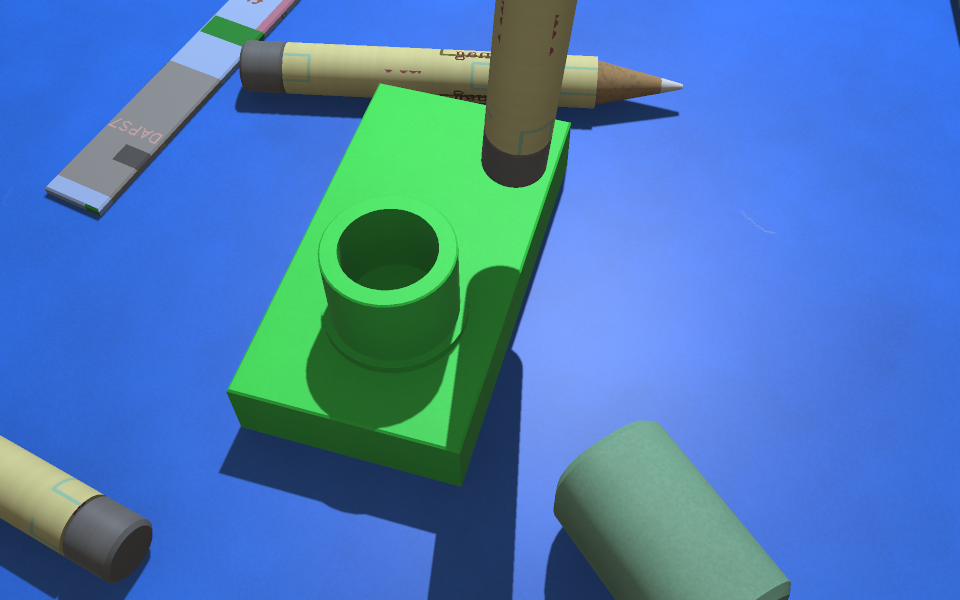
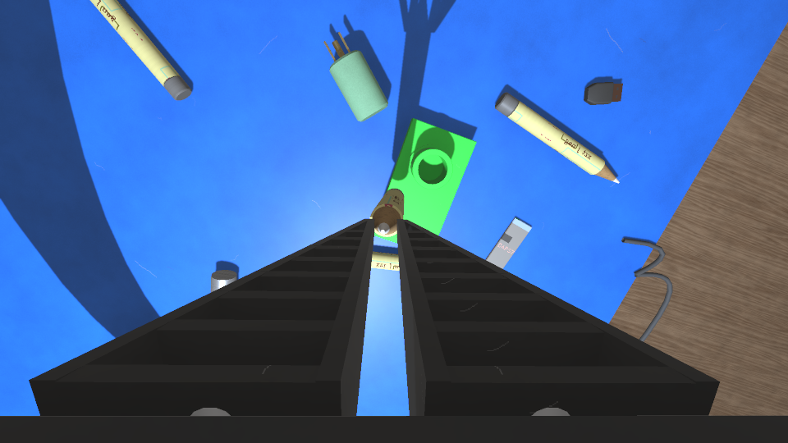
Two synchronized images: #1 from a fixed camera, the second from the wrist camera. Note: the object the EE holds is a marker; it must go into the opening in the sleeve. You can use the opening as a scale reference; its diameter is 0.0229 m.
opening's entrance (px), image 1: [387, 248]
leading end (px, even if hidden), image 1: [513, 163]
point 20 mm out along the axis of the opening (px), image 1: [380, 189]
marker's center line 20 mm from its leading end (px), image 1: [521, 107]
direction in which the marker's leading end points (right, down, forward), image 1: [-0.05, 0.48, 0.87]
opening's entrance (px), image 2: [432, 169]
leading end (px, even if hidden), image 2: [394, 197]
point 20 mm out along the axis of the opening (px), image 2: [436, 172]
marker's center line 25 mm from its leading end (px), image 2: [393, 201]
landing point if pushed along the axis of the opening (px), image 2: [394, 197]
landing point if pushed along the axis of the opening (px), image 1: [513, 169]

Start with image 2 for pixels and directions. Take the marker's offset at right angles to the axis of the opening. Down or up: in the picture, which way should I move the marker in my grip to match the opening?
up

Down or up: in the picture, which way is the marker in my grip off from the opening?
down

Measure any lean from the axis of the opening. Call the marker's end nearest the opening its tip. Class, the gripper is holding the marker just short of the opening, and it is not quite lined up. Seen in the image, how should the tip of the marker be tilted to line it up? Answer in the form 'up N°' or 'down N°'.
up 6°

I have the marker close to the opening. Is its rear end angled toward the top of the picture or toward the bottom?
Top

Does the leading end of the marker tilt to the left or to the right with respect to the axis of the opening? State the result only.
right

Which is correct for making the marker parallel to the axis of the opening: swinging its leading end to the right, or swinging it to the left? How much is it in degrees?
3° left

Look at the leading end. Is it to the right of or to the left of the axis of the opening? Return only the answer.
left

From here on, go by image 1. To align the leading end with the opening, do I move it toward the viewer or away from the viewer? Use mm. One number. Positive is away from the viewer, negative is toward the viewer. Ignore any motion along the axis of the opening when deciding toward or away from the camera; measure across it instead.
-21.7

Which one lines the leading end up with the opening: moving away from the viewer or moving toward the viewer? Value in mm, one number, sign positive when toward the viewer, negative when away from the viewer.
21.7
